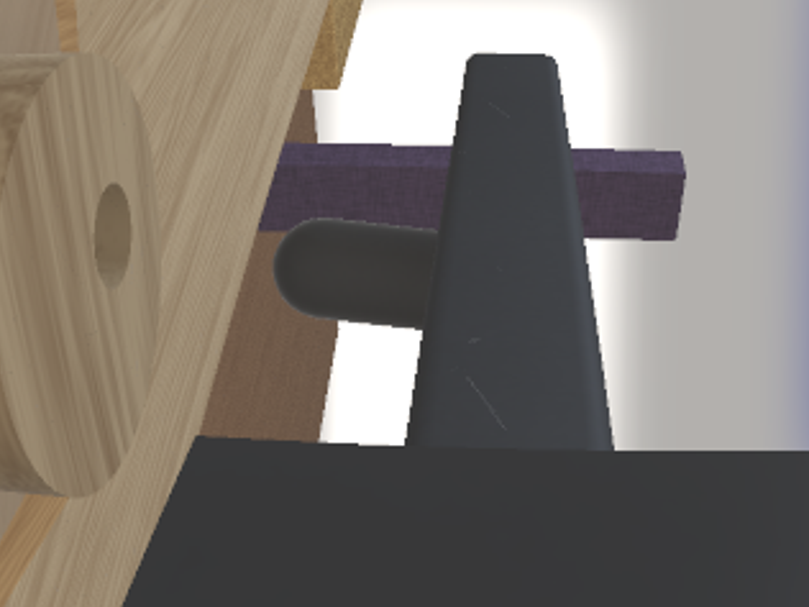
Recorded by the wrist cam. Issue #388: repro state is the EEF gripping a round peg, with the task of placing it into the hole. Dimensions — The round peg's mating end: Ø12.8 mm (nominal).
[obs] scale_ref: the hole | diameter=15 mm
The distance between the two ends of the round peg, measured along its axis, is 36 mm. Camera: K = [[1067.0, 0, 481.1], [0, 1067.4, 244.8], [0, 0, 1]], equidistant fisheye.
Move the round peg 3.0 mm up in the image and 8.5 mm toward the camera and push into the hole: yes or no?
No. That move goes the wrong way. Tilt the round peg's back end 5 degrees up in the image and 3 degrees toward the camera, pivoting on its leading end. Shift the round peg 3.0 mm up in the image and 8.5 mm away from the camera. Then slide it straight in.
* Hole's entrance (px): [113, 236]
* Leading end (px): [274, 262]
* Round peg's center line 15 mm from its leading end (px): [390, 275]
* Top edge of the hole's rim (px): [115, 182]
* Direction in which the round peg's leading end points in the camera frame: [-0.99, -0.11, -0.02]
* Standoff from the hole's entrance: 25.3 mm
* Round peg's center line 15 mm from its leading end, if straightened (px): [390, 265]
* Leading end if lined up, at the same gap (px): [288, 240]
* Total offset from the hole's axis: 9.0 mm
